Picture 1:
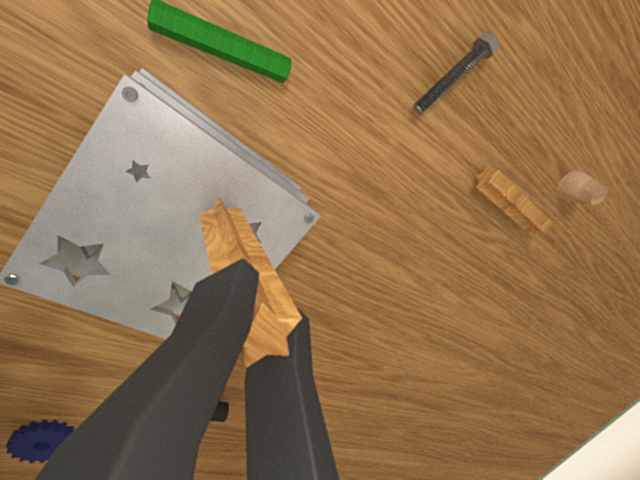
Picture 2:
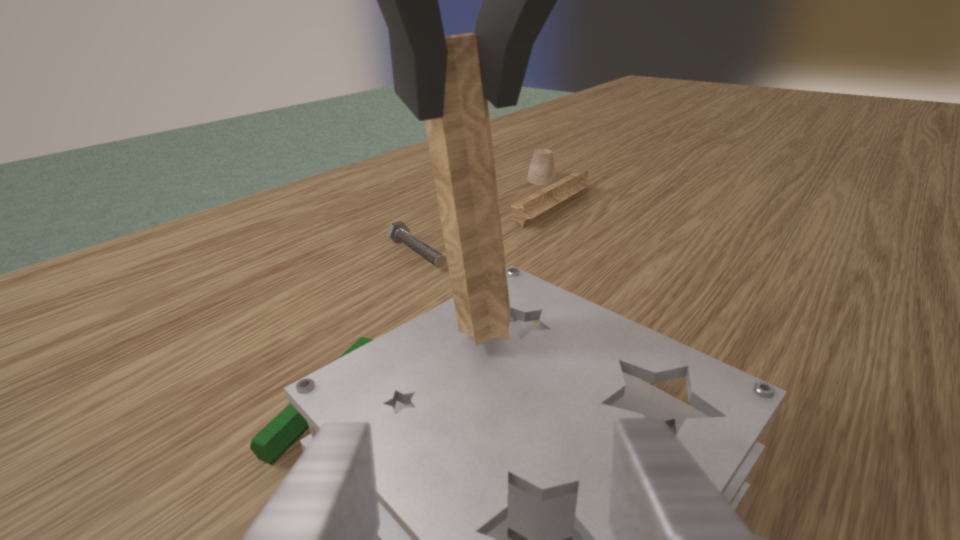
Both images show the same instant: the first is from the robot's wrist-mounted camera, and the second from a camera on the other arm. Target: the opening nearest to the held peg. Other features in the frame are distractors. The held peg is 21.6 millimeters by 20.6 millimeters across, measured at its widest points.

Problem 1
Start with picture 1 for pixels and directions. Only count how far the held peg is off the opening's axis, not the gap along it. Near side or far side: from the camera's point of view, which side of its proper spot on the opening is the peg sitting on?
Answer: Near side
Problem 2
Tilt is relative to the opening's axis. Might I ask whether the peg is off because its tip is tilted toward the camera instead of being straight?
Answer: No
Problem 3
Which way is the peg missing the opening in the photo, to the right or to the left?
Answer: It's missing it to the left.
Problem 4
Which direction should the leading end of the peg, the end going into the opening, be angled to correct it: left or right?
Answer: right
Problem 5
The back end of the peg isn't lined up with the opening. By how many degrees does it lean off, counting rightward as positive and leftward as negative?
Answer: +5°
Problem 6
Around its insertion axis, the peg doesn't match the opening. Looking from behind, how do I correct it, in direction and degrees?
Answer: Counter-clockwise by 14°
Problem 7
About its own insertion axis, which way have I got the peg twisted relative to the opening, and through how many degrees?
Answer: Clockwise, through 14 degrees.
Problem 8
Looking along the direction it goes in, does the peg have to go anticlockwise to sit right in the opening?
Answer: Yes
